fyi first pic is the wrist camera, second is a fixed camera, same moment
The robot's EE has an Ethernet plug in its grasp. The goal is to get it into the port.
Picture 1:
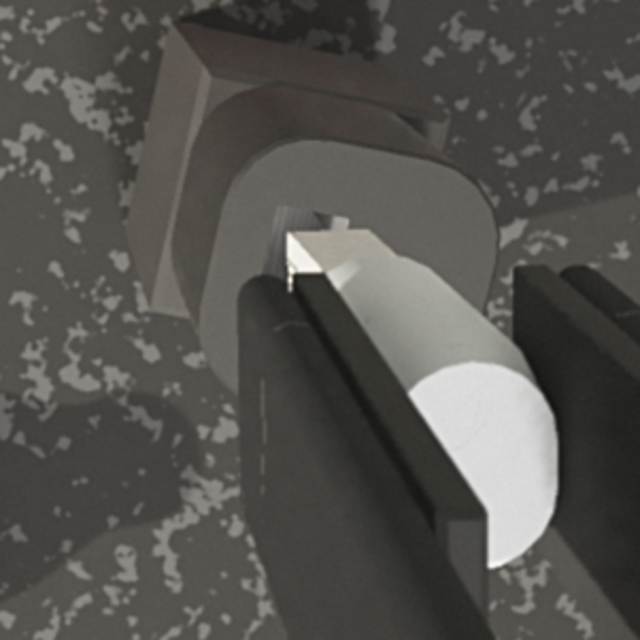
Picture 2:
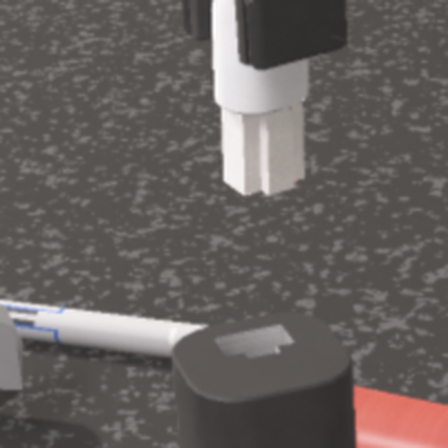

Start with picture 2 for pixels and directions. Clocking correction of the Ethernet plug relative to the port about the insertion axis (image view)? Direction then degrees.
CW 13 deg

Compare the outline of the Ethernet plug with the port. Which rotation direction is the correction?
Clockwise

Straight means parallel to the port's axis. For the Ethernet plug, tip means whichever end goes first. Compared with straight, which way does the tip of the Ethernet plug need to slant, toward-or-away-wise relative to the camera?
Toward the camera

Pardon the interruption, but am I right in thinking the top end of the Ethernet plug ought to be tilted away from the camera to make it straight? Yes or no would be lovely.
Yes

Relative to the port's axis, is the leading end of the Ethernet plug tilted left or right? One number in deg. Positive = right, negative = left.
-2

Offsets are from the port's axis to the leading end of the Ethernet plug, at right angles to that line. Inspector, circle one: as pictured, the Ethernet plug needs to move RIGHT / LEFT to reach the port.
Left

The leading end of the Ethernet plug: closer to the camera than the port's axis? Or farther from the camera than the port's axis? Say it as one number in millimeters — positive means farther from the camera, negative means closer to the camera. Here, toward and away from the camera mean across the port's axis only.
4.8
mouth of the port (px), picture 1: (299, 271)
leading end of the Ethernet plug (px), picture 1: (328, 298)
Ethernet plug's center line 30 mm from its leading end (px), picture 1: (438, 427)
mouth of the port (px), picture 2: (253, 340)
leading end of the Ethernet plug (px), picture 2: (264, 180)
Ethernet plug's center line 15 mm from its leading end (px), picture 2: (262, 98)
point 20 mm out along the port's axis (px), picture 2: (246, 234)
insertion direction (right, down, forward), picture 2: [0.07, 0.91, 0.42]
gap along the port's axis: 27.4 mm
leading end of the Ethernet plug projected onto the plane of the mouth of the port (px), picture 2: (274, 325)
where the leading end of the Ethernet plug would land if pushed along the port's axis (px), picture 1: (274, 216)
